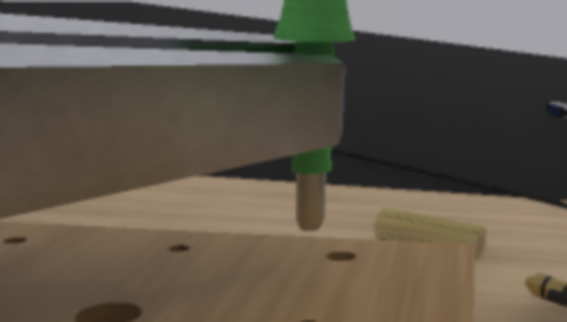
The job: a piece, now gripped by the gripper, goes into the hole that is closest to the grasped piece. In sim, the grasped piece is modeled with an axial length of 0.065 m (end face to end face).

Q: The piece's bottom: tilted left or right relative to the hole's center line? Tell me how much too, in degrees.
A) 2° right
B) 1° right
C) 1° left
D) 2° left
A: A

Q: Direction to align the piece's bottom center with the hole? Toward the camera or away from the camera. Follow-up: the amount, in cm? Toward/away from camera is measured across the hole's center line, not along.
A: Away, 0.19 cm

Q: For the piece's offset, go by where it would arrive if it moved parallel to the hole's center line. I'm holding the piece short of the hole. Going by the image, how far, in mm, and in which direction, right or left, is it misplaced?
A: 7.2 mm, left
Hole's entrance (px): (341, 256)
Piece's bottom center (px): (309, 228)
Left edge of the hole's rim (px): (326, 256)
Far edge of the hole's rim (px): (341, 251)
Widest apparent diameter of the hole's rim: 30 px
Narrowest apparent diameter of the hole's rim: 10 px
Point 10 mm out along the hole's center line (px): (343, 212)

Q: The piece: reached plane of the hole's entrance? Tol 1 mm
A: No
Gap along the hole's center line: 0.68 cm
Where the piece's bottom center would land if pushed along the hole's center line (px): (308, 259)
